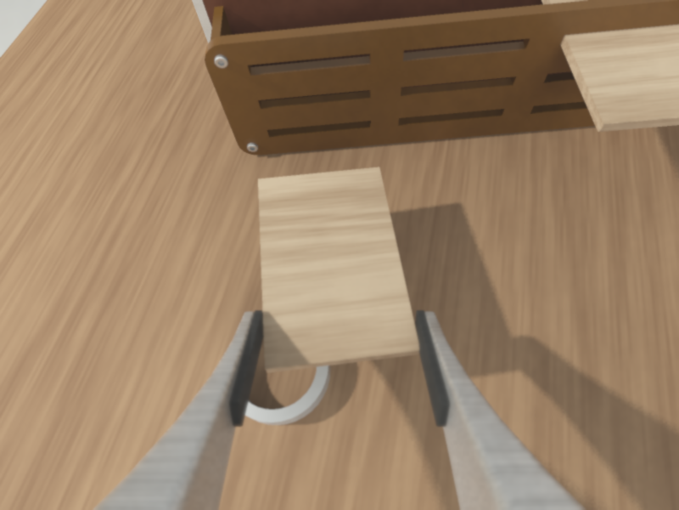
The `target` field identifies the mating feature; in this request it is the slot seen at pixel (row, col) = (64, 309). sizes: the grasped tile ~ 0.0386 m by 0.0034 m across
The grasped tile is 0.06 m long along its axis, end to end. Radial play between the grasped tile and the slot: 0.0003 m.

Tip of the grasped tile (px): (319, 176)
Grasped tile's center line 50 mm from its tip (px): (338, 322)
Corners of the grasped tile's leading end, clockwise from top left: (257, 178), (379, 166), (378, 173), (259, 185)
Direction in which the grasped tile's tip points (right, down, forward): [-0.12, -0.86, 0.50]
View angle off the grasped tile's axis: 49.5°
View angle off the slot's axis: 39.1°
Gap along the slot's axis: 32.1 mm
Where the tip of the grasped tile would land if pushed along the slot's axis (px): (316, 102)

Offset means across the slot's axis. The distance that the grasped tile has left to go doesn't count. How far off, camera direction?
15.8 mm too far from the camera.

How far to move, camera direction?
15.8 mm toward the camera.

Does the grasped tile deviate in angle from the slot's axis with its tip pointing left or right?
Left

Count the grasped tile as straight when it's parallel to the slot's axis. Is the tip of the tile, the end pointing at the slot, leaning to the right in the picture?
No

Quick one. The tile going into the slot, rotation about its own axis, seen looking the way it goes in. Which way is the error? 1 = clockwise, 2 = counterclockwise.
1

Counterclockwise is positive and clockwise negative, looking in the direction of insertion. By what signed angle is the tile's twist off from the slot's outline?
-3.8°

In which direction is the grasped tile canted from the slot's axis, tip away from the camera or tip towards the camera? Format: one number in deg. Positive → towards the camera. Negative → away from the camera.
-3.1

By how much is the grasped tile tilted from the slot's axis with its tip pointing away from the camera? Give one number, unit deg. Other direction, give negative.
3.1
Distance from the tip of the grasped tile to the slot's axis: 15.9 mm
